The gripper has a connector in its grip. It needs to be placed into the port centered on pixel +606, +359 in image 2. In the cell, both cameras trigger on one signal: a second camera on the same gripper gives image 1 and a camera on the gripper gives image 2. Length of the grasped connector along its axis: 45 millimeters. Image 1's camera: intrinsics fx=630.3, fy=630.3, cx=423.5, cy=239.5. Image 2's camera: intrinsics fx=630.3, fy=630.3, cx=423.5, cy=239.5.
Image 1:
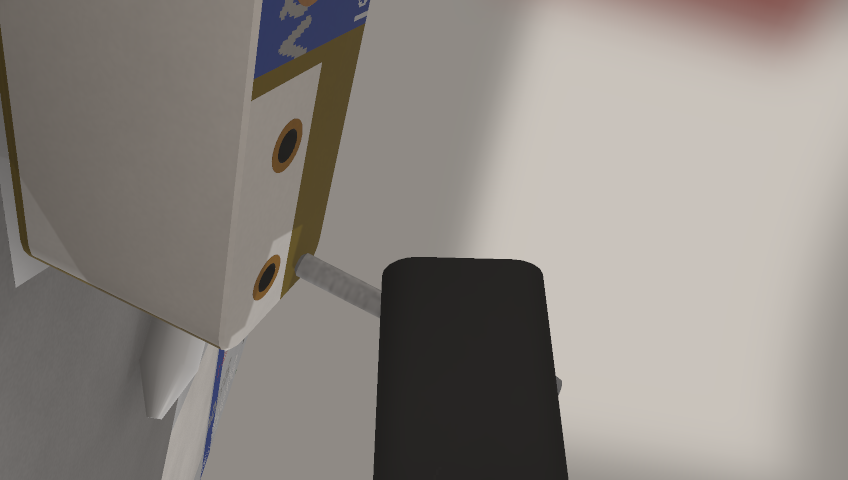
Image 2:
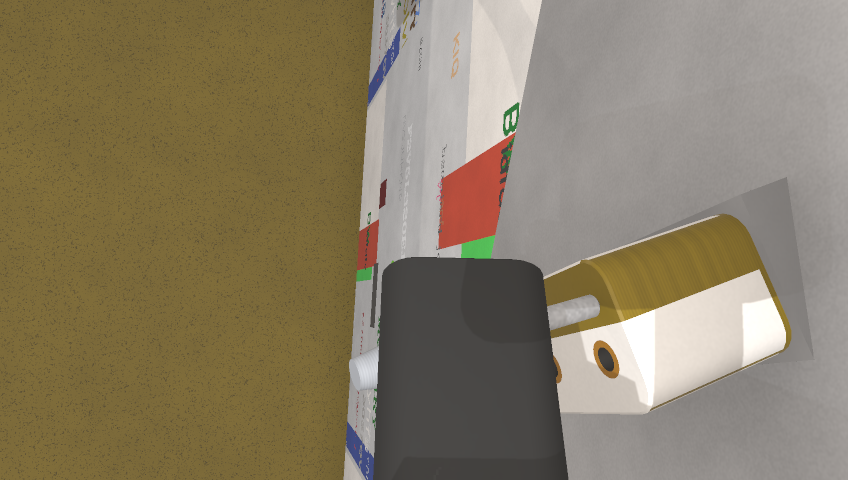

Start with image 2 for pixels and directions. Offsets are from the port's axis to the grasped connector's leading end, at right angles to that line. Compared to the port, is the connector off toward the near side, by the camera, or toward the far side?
Toward the near side, 4.4 mm.
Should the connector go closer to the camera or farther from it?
Farther
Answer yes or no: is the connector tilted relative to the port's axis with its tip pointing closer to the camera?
No
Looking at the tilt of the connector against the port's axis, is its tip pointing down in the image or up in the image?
Down
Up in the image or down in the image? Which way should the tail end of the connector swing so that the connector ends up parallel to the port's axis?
Down
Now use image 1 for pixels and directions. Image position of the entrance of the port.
[266, 277]
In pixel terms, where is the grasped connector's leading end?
[298, 262]
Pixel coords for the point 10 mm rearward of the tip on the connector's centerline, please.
[355, 291]
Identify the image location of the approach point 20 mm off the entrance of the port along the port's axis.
[393, 336]
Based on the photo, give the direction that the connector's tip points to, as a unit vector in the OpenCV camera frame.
[-0.89, -0.45, 0.02]
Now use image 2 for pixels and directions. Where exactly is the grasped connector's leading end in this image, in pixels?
[594, 305]
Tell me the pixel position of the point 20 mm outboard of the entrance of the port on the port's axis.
[509, 398]
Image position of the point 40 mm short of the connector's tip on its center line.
[386, 365]
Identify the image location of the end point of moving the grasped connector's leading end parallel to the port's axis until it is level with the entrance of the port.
[596, 304]
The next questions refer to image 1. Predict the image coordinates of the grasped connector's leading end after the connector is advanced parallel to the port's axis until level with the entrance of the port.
[297, 261]
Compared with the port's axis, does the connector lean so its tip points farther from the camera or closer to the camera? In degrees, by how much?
Closer, 7 degrees
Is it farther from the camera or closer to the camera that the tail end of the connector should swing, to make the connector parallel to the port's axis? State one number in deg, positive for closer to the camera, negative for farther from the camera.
7
